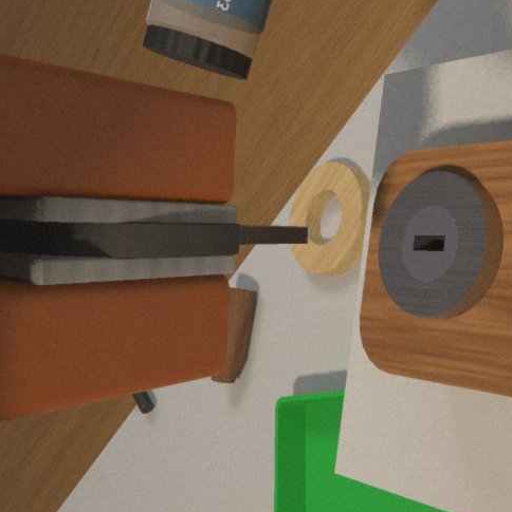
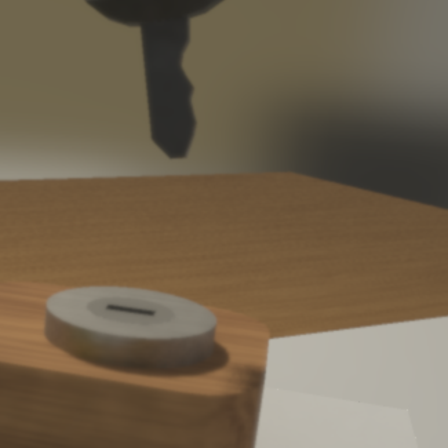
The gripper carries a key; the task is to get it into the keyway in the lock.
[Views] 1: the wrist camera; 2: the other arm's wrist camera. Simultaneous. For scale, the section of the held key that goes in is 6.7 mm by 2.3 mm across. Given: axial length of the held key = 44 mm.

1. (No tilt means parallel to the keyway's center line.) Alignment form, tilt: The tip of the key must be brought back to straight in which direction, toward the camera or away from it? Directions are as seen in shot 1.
The tip must be brought back 14.0° toward the camera.

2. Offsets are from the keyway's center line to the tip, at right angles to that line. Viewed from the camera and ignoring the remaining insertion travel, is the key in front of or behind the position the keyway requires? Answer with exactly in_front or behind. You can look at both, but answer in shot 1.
behind

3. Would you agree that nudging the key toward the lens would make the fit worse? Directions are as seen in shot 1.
No

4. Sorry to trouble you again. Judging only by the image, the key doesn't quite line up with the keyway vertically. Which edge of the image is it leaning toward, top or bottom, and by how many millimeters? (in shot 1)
Bottom, 3 mm

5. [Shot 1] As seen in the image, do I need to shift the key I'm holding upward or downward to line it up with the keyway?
upward

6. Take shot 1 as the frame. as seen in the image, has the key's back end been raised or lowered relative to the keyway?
it's been lowered.
